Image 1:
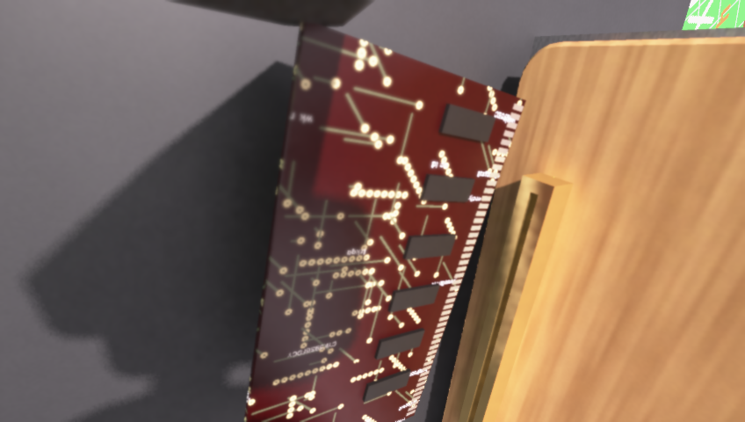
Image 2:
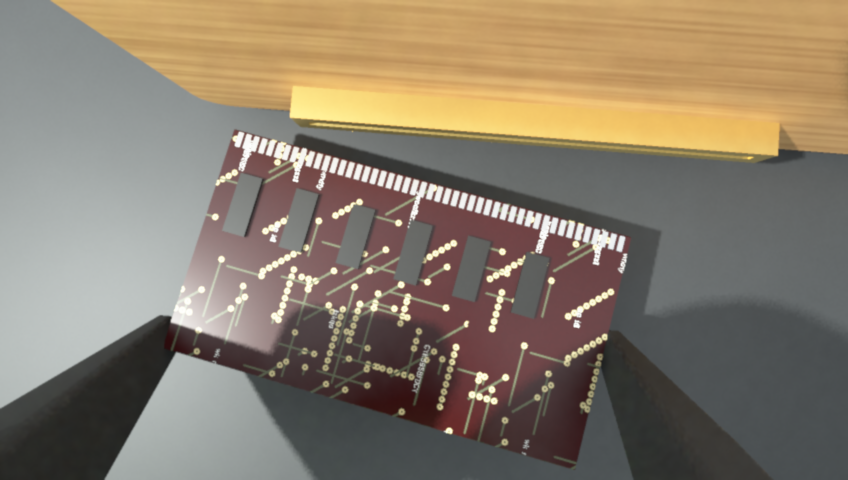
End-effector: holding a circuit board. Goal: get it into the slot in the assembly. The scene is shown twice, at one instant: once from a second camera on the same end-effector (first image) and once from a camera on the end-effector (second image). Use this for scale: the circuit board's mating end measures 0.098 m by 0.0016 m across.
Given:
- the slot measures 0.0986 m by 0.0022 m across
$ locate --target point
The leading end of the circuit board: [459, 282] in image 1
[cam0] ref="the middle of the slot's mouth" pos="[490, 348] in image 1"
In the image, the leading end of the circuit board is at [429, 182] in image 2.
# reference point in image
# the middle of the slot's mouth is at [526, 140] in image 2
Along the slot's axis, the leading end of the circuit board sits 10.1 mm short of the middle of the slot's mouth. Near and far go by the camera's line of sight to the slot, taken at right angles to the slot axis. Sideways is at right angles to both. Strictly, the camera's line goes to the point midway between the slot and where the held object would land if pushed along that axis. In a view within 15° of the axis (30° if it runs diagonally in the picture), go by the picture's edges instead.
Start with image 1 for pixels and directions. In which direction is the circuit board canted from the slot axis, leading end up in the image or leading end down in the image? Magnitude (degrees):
down, 3°
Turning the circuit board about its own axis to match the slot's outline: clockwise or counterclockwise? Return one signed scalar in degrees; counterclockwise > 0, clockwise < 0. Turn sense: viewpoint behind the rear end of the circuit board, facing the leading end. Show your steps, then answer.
Across its leading end, its midline runs from [414, 407] to [519, 111]
Matched to the slot, that would run from [414, 407] to [519, 111]
So it's rolled about 0°
Answer: 0
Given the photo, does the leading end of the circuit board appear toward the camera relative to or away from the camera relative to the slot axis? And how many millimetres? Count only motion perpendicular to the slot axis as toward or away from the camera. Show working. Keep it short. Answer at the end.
Image 1: leading end at [459, 282], slot at [490, 348]
Image 2: leading end at [429, 182], slot at [526, 140]
Let g be the gap along the axis, d the offset away from image 1's camera, and s the offset downward in image 1
s ≈ -19.3 mm
In image 1 it looks -1.0 mm out along the axis: 0.78 g + 0.62 d + 0.07 s = -1.0
In image 2 it looks -22.2 mm across the axis (right is positive): 0.7 d + 0.71 s = -22.2
Solving: g = 10.1 mm, d = -12.1 mm
Answer: toward, 12.1 mm
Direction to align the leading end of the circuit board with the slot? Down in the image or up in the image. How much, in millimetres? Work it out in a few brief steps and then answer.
Leading end at [459, 282], slot at [490, 348]
Gap along the axis ≈ 10.1 mm
Pushed straight in, it lands at [485, 274]
Its miss has a component of 71.1 px up in the image
Scale that way ≈ 3.69 px/mm
Offset = 71.1 / 3.69 = 19.3 mm
Answer: down, 19.3 mm
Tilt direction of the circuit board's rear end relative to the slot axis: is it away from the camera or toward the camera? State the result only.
toward
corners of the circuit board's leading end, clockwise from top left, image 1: [516, 110], [522, 111], [416, 409], [413, 404]
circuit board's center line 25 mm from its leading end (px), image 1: [387, 295]
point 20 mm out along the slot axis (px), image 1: [437, 372]
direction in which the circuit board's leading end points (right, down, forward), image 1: [0.82, 0.01, 0.57]
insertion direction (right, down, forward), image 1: [0.88, -0.14, 0.46]
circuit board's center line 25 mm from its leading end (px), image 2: [400, 283]
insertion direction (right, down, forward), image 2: [0.09, -1.00, 0.04]
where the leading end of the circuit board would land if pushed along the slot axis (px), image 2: [432, 141]
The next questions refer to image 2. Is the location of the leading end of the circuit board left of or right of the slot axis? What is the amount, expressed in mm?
left, 21.6 mm
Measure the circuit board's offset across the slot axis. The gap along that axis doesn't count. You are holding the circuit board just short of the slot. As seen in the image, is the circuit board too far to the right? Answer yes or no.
No
